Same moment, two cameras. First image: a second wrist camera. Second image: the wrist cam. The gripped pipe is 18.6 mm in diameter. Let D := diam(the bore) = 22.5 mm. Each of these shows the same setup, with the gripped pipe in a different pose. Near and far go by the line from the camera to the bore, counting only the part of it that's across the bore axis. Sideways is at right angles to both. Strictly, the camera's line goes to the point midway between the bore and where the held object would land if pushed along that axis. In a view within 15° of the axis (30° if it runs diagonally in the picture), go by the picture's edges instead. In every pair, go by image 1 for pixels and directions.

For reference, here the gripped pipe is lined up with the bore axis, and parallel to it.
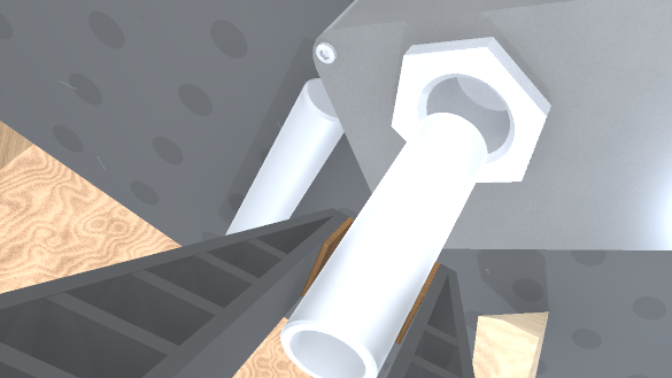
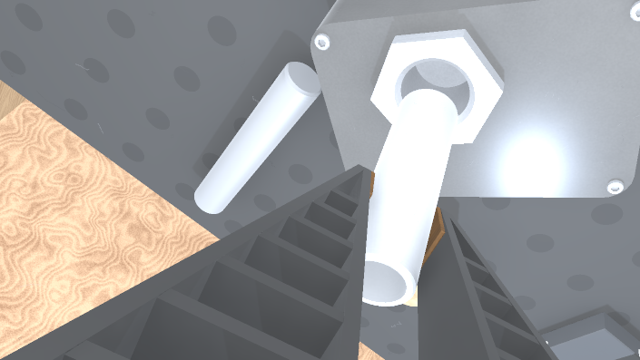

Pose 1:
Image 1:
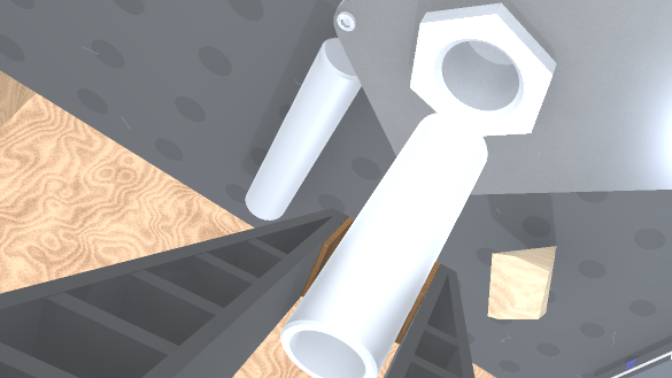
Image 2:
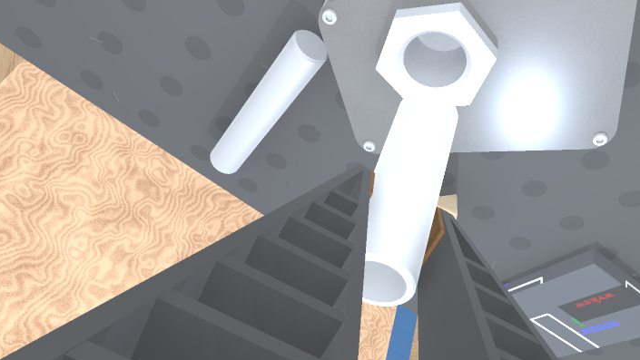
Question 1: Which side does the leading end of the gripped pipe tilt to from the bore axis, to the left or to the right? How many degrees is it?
4 deg right
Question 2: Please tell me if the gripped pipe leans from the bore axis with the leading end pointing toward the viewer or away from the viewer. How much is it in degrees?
5 deg away
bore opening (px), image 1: x=478, y=81
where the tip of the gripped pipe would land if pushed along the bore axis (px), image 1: x=486, y=65

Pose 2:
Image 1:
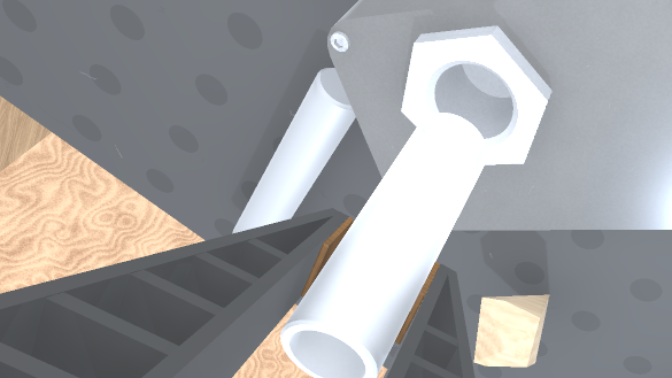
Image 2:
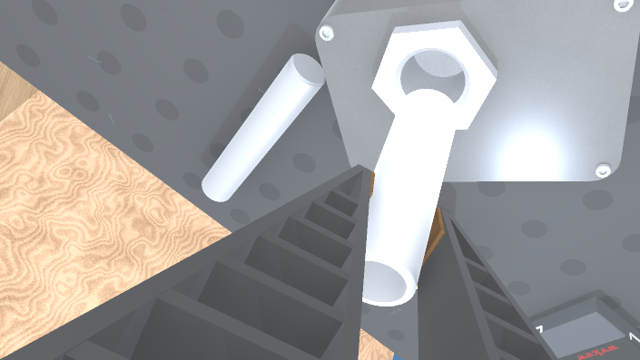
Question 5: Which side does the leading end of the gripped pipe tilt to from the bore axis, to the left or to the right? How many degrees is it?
0 deg
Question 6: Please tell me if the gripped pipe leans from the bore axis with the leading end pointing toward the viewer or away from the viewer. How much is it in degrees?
0 deg
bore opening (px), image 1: x=471, y=106
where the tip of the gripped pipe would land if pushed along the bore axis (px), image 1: x=480, y=97
